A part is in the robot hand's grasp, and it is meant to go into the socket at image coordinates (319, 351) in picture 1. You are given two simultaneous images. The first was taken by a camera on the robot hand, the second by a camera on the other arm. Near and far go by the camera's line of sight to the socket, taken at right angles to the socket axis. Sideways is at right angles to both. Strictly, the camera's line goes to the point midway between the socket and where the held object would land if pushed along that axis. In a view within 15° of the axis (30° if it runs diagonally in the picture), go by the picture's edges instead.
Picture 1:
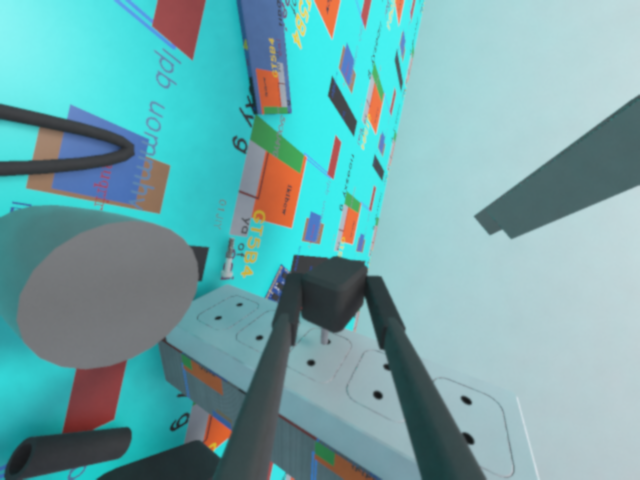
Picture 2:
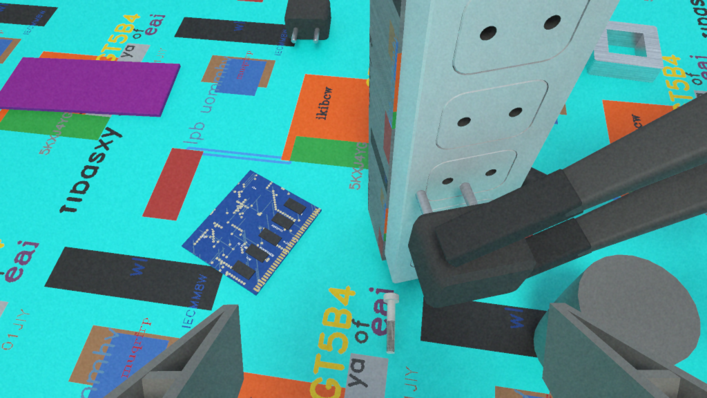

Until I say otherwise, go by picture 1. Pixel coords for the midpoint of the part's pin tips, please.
(331, 333)

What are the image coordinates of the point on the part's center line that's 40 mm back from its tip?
(336, 275)

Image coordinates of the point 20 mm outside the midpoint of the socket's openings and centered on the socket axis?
(320, 322)

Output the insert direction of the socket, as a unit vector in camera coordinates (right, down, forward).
[-0.04, 0.95, 0.31]

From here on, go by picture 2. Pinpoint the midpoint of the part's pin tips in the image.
(442, 188)

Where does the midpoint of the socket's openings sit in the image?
(469, 176)

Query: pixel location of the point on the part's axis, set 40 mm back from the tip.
(476, 277)

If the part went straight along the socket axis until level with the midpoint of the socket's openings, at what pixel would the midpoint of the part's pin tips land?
(439, 181)

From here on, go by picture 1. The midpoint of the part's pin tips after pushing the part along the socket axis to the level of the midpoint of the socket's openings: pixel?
(331, 338)

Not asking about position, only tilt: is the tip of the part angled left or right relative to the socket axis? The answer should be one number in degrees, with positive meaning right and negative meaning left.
-1

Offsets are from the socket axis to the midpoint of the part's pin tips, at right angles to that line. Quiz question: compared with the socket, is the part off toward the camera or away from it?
Away from it

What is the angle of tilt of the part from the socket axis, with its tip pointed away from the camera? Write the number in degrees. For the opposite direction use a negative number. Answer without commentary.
0

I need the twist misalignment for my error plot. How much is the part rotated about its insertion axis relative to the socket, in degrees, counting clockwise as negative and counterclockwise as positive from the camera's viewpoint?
-3°

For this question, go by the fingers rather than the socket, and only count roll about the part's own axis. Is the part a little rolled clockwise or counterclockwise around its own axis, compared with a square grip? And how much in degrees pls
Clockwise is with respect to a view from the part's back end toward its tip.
clockwise, 30 degrees
